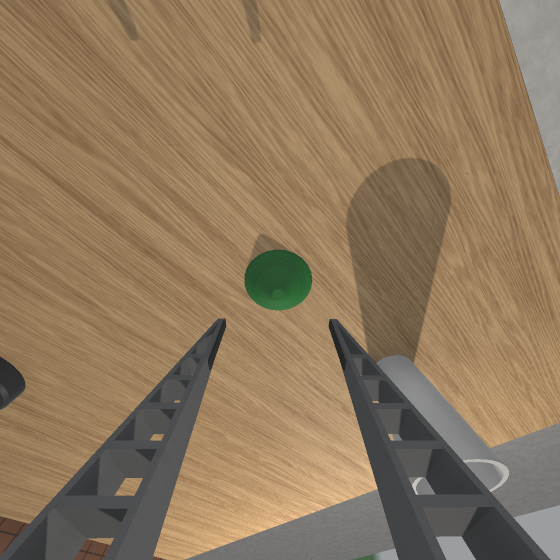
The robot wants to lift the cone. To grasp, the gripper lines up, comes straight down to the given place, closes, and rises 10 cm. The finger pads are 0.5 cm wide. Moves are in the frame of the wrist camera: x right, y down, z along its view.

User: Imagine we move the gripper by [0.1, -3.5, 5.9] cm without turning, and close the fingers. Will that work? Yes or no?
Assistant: No

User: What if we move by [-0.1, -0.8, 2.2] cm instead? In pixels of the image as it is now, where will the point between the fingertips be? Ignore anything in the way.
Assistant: [276, 304]

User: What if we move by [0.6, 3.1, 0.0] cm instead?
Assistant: [288, 377]
